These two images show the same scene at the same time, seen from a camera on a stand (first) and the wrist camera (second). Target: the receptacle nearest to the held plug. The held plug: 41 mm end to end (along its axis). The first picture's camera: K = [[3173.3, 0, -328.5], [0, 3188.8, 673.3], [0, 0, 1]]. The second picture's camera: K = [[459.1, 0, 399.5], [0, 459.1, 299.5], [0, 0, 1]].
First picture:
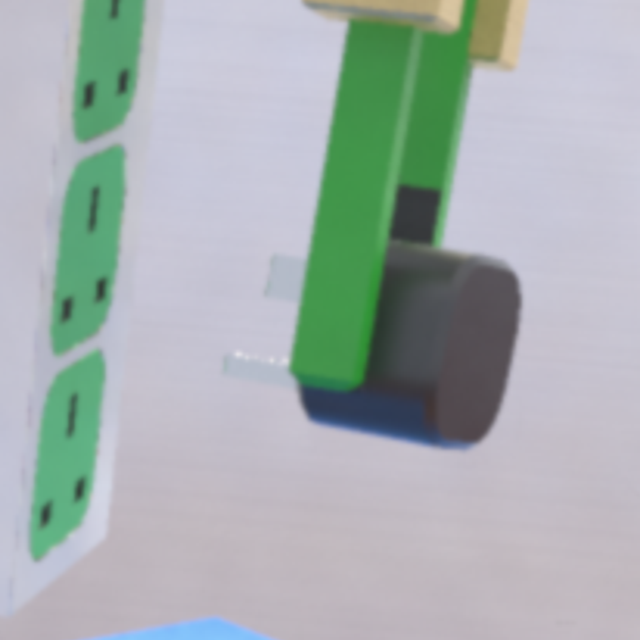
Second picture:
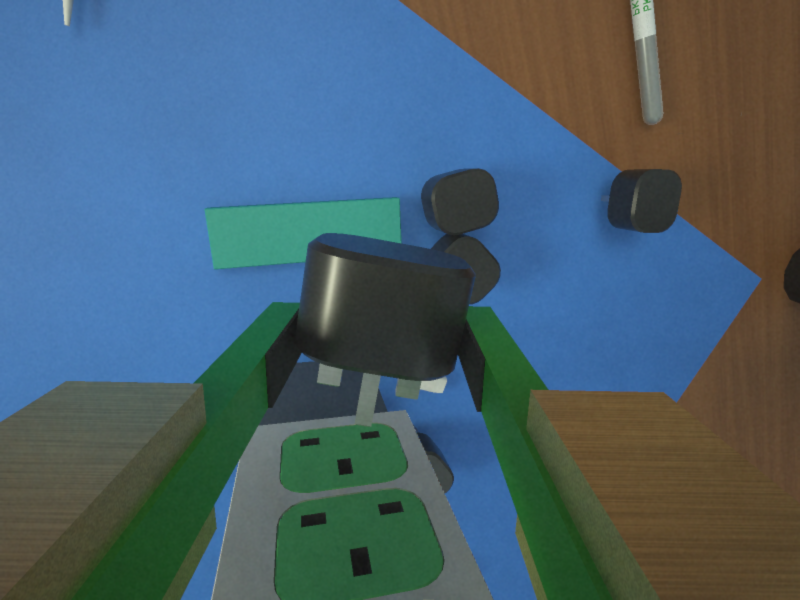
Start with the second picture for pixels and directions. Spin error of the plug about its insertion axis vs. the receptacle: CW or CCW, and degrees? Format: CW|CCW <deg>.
CW 12
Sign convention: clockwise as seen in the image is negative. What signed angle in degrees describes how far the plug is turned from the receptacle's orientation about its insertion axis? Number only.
-12
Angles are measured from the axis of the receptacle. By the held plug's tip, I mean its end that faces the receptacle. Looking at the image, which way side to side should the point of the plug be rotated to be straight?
Right
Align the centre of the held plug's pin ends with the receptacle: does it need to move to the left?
Yes
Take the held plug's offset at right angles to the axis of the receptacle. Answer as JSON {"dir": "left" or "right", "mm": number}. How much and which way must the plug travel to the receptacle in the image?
{"dir": "left", "mm": 3.1}
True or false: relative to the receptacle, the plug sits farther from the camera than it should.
True
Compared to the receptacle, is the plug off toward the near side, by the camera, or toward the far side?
Toward the far side, 7.3 mm.
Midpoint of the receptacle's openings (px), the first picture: (89, 249)
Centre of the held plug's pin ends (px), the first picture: (264, 316)
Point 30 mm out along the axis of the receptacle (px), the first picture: (245, 271)
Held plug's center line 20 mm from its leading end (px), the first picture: (366, 334)
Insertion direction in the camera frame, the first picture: [-0.91, -0.18, 0.37]
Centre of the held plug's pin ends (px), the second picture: (365, 404)
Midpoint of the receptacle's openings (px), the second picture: (356, 538)
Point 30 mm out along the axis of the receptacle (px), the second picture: (354, 438)
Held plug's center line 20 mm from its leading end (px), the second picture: (378, 332)
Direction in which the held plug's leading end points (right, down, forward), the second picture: [-0.18, 0.96, 0.23]
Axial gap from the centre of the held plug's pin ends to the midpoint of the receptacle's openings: 35.3 mm
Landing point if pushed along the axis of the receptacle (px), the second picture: (368, 518)
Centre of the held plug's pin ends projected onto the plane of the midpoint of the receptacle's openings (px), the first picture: (79, 289)
